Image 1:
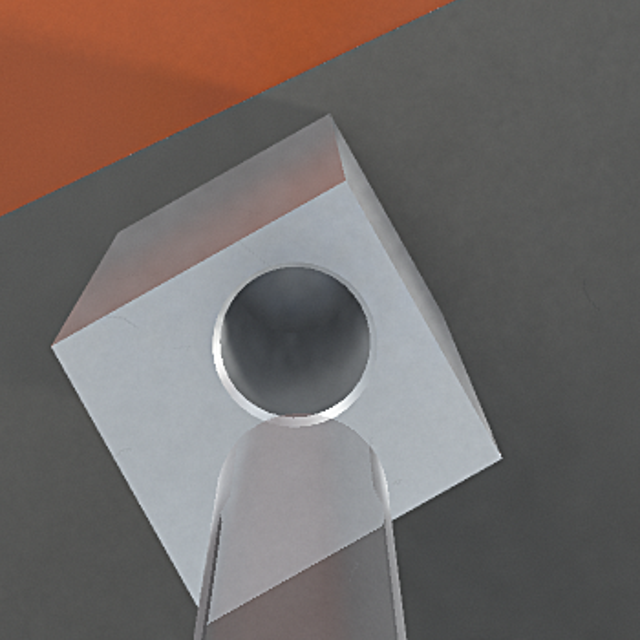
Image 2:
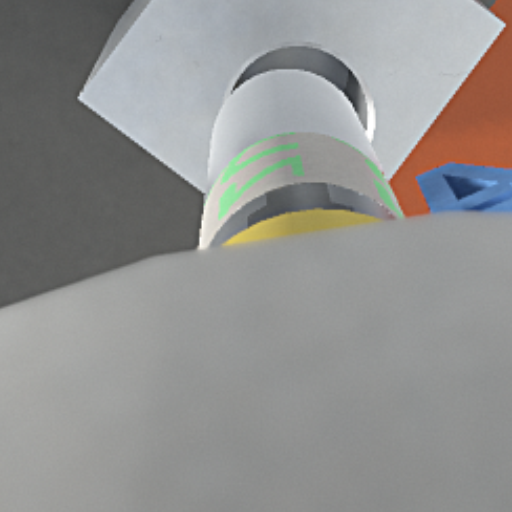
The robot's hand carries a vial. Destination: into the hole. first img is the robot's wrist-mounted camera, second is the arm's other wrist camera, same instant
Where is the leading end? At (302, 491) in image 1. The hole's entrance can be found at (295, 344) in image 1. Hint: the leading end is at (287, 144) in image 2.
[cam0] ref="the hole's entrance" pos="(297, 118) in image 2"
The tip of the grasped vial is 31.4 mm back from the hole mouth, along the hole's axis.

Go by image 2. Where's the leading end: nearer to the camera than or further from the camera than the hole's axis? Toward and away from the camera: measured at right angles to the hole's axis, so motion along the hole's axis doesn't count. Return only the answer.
nearer
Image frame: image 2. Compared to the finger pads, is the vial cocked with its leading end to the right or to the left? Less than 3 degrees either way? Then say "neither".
neither
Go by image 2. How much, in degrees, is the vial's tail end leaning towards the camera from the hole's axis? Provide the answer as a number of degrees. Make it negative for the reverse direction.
4
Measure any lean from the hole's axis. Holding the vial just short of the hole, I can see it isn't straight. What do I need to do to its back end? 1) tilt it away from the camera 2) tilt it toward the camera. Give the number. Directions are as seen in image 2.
1
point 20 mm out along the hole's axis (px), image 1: (296, 402)
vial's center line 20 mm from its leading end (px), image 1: (300, 604)
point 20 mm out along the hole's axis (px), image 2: (304, 155)
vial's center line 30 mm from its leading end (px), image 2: (297, 206)
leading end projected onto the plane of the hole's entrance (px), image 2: (279, 86)
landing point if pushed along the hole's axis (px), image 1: (299, 382)
